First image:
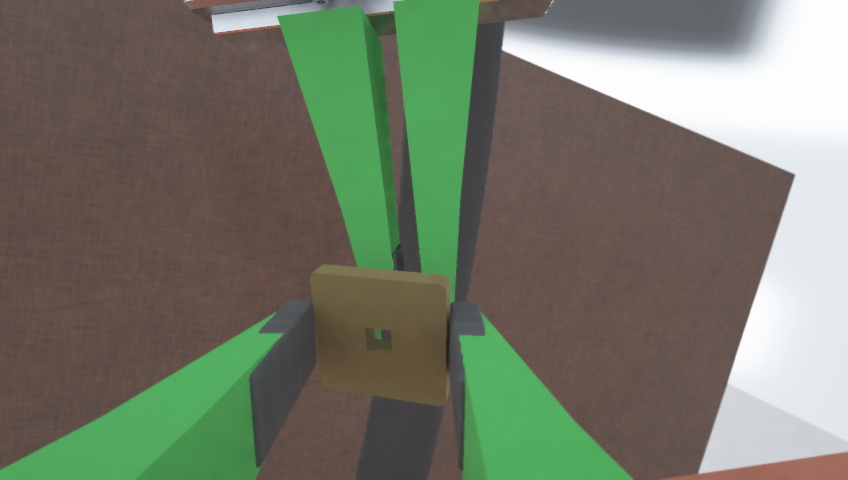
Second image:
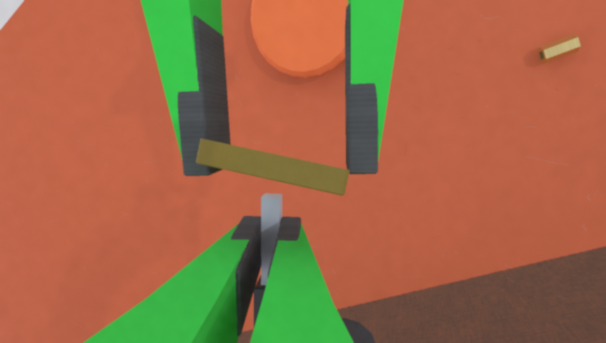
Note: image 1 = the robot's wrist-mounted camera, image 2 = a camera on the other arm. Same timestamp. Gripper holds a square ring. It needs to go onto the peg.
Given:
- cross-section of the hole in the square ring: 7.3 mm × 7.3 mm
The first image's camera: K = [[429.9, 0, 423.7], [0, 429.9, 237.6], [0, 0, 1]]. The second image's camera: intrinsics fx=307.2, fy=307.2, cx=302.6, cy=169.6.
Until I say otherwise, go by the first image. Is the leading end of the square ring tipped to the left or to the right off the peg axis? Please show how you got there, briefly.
Leading end at [385, 329]
10 mm back along its center line: [373, 348]
If it were straight, that would be at [380, 345]
The difference has a component of 5.6 px to the left
At about 3.81 px/mm, that's 5.6 / 3.81 = 1.5 mm
Its back end leans asin(1.5 / 10) = 9° that way, so its leading end points to the right
=> Right
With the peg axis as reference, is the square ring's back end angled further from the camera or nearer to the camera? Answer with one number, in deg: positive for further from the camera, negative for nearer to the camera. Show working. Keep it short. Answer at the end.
Leading end at [385, 329]
10 mm back along its center line: [373, 348]
If it were straight, that would be at [380, 345]
The difference has a component of 5.2 px further from the camera
At about 3.47 px/mm, that's 5.2 / 3.47 = 1.5 mm
Its back end leans asin(1.5 / 10) = 9° that way, so its leading end points nearer to the camera
=> 9
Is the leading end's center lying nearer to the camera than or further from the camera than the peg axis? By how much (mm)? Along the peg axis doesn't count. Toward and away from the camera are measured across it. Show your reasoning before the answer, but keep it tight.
The first image: leading end at [385, 329], peg at [415, 384]
The second image: leading end at [280, 176], peg at [272, 195]
Let g be the gap along the axis, d the offset away from the first image's camera, and s the offset to the right in the first image
s ≈ -12.5 mm
In the first image it looks -13.5 mm out along the axis: 0.53 g + 0.84 d + 0.07 s = -13.5
In the second image it looks 5.5 mm out along the axis: 0.98 g + 0.19 d + 0.09 s = 5.5
Solving: g = 11.0 mm, d = -22.0 mm
=> 22.0 mm nearer
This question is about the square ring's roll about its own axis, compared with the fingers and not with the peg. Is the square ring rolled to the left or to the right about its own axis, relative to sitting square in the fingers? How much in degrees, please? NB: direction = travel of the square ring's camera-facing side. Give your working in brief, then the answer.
Across its leading end, its midline runs from [325, 321] to [450, 336]
Square in the fingers, that would run from [325, 320] to [450, 337]
So it's rolled about 1° to the left
=> 1° left
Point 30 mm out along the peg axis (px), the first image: [406, 450]
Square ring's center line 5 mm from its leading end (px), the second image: [283, 160]
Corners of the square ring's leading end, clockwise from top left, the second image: [192, 162], [239, 164], [340, 186], [344, 196]
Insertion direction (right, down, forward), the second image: [-0.02, 0.99, 0.13]
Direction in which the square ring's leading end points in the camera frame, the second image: [-0.21, 0.98, 0.03]
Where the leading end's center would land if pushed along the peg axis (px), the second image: [280, 213]
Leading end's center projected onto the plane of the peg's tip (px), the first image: [391, 313]
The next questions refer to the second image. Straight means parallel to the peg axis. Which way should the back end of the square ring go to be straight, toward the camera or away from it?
Toward the camera, by 5°.
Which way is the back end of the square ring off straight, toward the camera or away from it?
Away from the camera, by 5°.
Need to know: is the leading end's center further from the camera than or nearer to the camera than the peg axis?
Nearer
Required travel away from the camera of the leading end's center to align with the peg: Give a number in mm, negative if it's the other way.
25.0
